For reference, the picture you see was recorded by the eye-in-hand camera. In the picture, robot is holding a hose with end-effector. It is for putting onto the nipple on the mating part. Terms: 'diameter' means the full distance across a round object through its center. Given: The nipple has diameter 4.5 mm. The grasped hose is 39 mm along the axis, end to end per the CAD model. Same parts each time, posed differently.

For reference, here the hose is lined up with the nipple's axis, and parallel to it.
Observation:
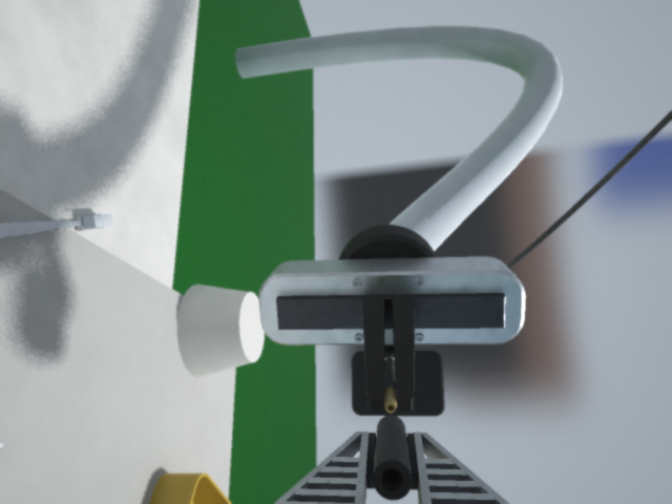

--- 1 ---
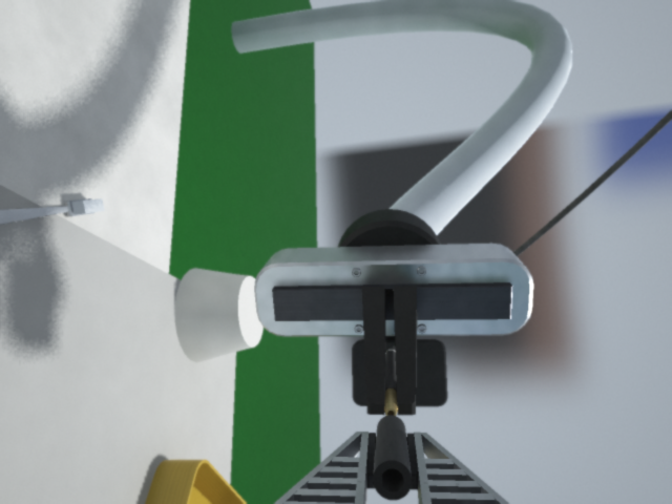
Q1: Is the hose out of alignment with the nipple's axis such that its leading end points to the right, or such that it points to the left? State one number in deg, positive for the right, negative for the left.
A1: 0
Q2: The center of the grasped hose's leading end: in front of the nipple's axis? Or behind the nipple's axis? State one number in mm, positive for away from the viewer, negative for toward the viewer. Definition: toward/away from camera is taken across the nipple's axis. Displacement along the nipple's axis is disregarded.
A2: 0
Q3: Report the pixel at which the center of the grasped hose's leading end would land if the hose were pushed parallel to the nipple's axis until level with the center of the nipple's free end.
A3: (391, 413)
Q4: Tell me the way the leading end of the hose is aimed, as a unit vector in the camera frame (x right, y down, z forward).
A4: [0.10, 0.07, 0.99]

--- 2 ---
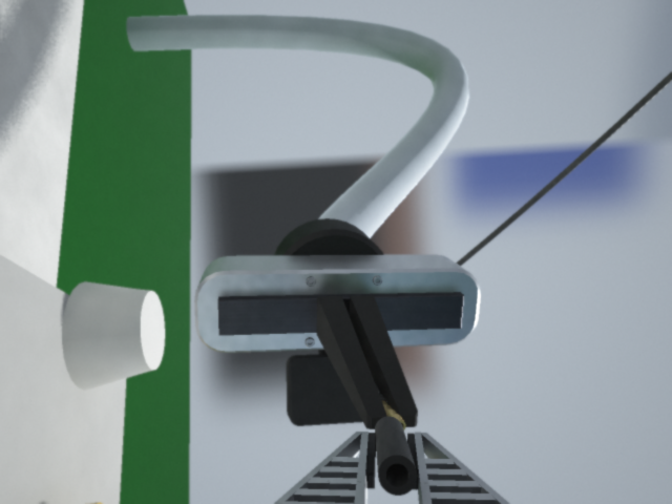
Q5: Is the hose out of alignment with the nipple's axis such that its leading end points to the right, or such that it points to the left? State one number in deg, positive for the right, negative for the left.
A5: 12
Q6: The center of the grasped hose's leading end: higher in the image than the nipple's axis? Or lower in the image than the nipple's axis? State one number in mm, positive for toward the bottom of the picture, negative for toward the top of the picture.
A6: 0
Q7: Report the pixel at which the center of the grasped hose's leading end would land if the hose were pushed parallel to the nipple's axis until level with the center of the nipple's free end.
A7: (386, 427)
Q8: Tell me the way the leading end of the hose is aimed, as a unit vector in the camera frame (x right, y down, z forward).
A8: [0.06, 0.11, 0.99]

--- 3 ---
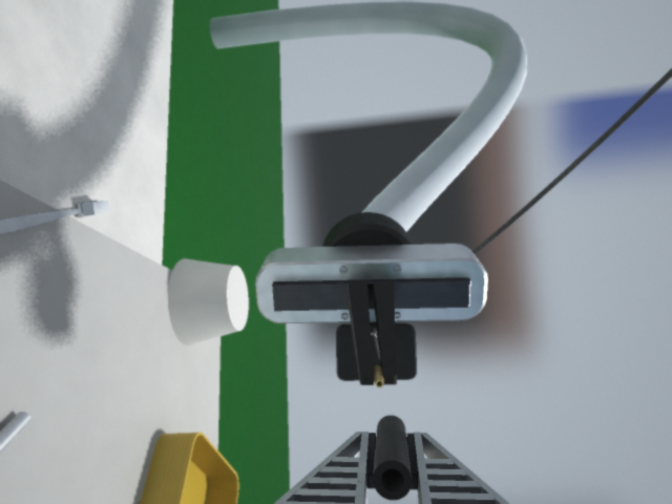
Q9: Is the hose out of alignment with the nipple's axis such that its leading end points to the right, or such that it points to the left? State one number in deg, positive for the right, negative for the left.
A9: 3
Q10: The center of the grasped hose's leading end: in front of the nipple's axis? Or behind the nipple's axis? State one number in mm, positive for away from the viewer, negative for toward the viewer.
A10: -6
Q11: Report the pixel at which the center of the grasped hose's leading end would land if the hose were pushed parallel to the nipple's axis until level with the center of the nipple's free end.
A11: (379, 369)
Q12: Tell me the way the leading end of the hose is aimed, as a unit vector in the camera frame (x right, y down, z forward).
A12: [0.10, 0.07, 0.99]
